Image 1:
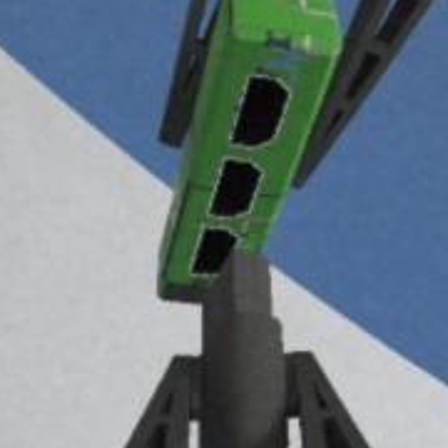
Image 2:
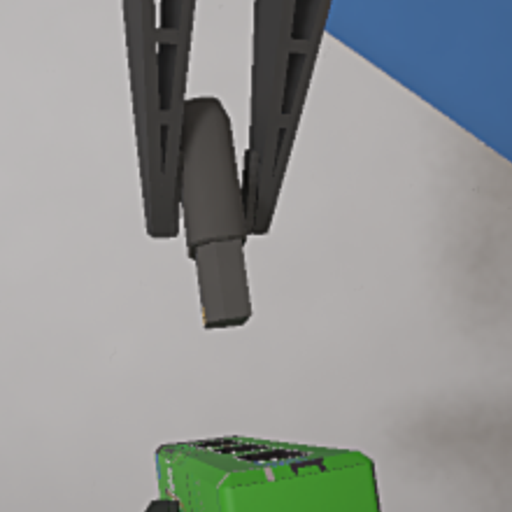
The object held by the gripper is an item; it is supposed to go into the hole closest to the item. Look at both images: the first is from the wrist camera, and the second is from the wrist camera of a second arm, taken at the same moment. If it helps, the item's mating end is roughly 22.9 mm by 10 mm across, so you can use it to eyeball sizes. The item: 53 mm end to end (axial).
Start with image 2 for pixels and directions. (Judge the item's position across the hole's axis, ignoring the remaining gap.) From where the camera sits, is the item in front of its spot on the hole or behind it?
in front

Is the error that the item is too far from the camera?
No

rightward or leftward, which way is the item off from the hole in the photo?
rightward
